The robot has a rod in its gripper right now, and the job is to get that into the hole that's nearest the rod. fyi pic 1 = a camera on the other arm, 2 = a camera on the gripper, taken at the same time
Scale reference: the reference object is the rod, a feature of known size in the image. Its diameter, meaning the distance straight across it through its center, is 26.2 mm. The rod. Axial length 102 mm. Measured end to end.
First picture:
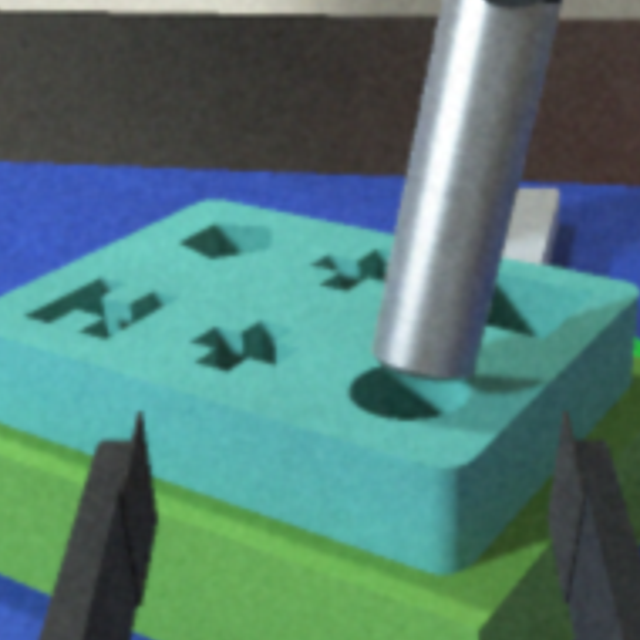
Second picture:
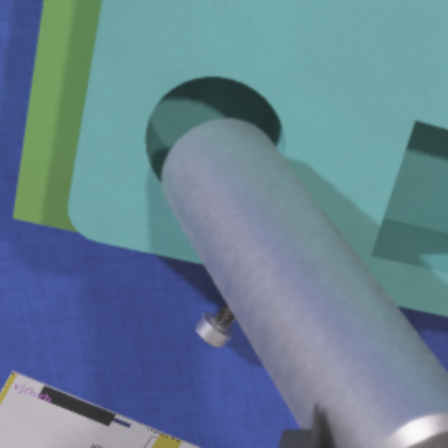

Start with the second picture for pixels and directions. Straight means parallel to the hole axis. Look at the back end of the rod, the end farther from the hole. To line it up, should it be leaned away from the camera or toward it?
Toward it

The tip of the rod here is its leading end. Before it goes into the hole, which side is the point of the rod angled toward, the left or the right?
It's angled toward the left.

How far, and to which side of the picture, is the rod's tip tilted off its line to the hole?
16.0° to the left

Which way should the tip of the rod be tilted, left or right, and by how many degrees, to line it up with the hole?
Right, 16.0 degrees

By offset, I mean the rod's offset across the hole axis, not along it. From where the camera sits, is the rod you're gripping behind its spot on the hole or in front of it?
Behind

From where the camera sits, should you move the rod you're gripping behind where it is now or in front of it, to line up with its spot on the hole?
In front
